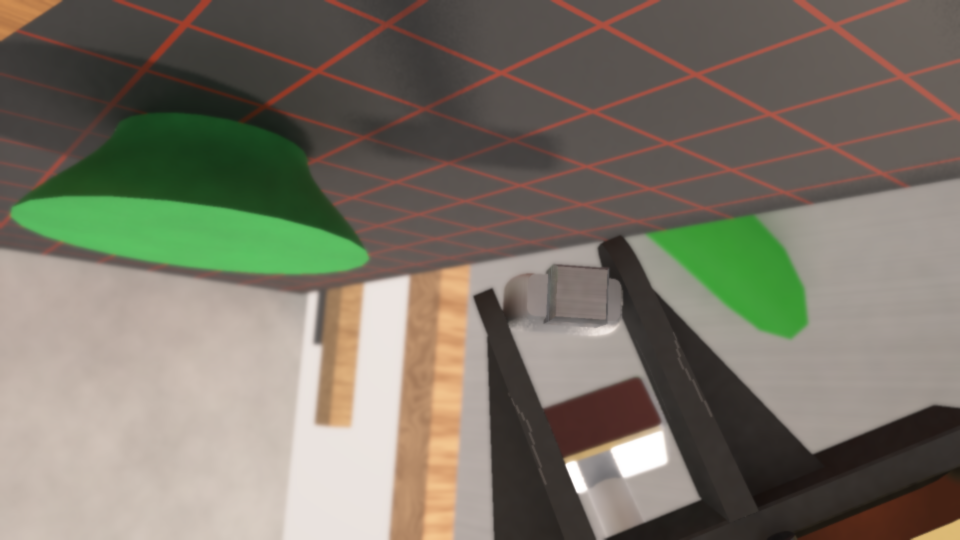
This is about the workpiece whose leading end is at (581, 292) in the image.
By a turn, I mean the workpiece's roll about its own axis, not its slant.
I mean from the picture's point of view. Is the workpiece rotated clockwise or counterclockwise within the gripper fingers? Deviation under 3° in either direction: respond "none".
clockwise
